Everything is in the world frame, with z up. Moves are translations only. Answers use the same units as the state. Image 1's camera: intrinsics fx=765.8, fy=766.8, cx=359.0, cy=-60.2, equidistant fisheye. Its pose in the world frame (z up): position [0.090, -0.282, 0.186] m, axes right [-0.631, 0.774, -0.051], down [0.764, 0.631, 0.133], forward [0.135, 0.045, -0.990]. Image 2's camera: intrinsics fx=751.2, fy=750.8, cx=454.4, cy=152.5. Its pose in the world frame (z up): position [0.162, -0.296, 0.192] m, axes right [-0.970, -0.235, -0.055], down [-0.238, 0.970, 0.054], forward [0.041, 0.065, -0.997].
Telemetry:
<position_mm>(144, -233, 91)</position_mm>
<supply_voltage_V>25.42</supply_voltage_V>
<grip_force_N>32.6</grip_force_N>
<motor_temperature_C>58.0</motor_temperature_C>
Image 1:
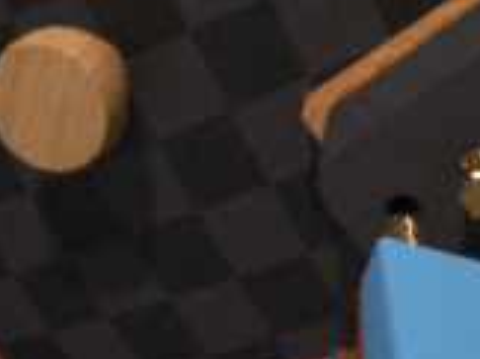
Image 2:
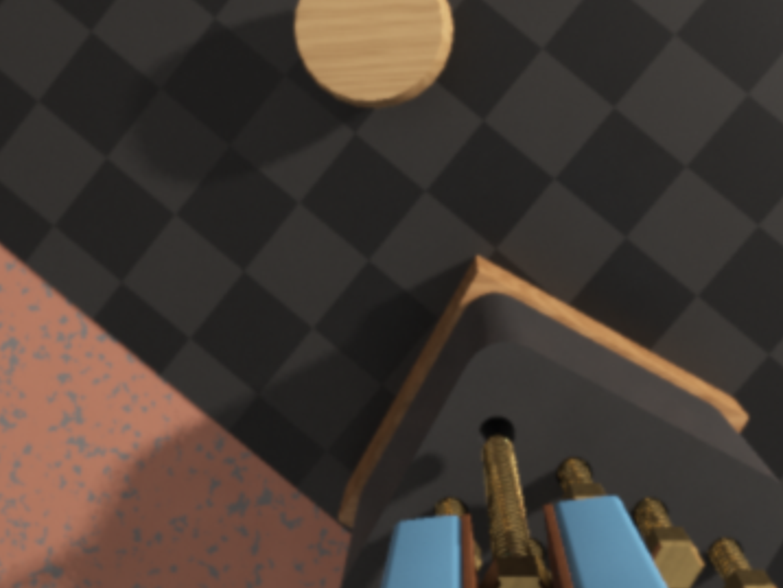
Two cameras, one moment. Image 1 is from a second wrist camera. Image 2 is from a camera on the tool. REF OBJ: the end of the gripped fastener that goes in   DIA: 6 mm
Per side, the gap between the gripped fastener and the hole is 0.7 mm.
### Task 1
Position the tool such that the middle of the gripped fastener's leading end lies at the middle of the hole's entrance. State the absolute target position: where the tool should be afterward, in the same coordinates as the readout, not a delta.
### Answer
(144, -233, 83)
